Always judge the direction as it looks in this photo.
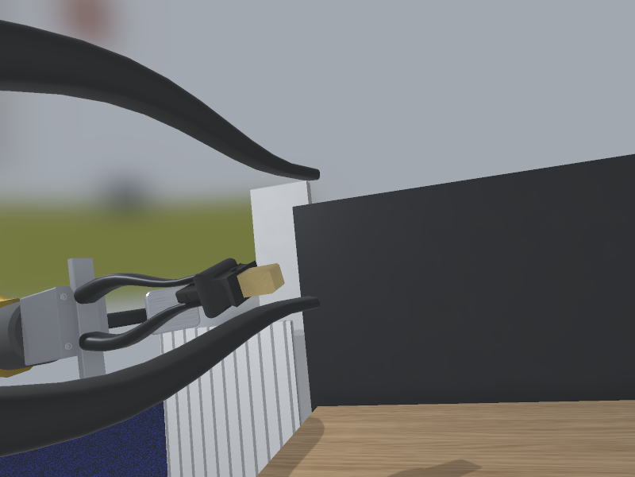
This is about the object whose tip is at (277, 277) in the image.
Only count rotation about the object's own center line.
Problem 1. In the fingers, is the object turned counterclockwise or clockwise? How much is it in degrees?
18° counterclockwise
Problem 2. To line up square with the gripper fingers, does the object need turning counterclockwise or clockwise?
clockwise
